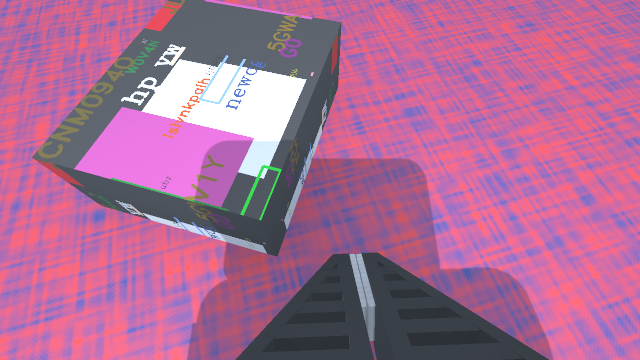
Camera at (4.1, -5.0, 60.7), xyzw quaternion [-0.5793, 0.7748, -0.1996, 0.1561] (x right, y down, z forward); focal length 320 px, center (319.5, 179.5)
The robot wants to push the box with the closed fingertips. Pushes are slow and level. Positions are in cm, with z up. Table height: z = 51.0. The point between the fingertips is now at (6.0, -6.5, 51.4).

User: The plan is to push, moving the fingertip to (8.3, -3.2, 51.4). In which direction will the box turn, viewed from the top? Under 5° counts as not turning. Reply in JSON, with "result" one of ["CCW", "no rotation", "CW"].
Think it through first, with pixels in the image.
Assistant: The push goes from (355, 269) to (229, 226).
In the image, it goes mostly left.
The center of mass is at (221, 114). Projected to the push's height, it's at (229, 133).
The push's line passes below the center of mass.
Pushing left, below the center of mass, turns it clockwise.
Answer: {"result": "CW"}

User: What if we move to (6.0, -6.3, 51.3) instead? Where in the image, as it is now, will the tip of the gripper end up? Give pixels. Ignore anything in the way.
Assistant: (346, 272)

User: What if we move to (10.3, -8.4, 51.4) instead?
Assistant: (366, 138)

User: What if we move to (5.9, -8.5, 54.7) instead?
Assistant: (462, 205)

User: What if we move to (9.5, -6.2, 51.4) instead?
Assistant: (313, 170)
